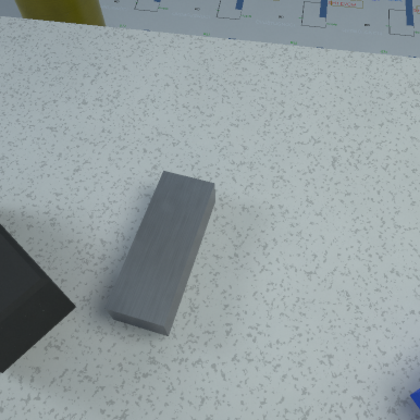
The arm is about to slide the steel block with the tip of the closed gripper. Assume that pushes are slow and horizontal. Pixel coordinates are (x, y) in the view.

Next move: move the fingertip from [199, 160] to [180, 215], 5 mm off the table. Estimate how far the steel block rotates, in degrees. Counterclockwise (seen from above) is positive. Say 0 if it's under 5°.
0
